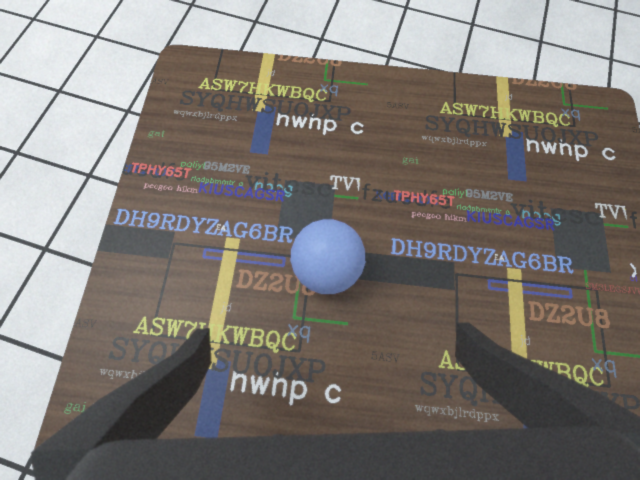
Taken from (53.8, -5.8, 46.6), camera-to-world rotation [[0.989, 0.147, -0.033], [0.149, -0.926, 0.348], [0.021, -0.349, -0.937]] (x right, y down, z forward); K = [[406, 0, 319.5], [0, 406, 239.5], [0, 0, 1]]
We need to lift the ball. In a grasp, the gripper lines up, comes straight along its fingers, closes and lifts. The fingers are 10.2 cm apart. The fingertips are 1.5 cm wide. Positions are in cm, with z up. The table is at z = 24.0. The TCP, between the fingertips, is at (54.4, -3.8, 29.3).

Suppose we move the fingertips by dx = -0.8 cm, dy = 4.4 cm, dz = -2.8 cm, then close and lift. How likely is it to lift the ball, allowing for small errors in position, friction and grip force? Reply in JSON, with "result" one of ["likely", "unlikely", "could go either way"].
{"result": "could go either way"}

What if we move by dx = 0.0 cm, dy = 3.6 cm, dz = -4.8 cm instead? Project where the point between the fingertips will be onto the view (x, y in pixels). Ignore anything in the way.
(338, 287)

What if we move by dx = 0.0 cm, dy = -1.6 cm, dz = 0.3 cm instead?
(329, 382)
